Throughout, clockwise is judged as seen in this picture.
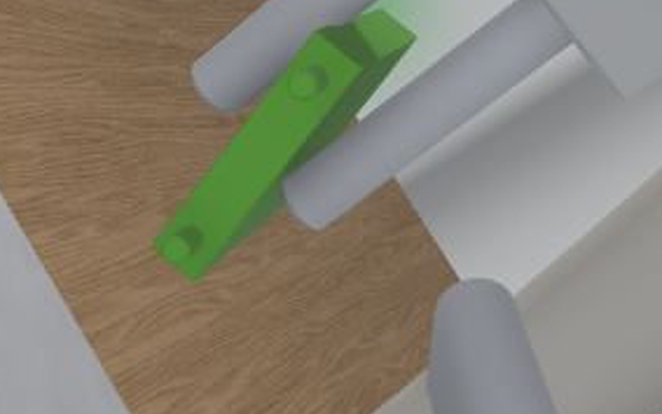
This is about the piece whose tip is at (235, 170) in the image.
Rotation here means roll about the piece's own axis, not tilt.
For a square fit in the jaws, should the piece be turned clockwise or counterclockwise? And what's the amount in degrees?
13° clockwise
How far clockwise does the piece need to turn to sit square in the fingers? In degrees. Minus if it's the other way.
+13
